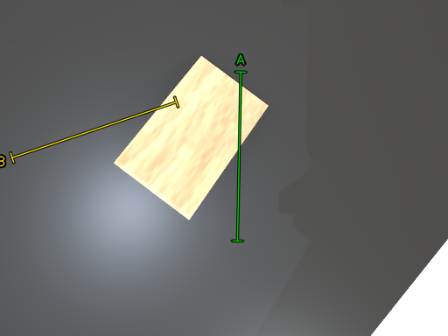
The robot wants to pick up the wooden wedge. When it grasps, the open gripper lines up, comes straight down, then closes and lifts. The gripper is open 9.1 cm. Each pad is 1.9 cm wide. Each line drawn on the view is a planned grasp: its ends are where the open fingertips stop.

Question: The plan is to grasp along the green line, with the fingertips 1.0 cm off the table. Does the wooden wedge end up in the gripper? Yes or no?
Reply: No
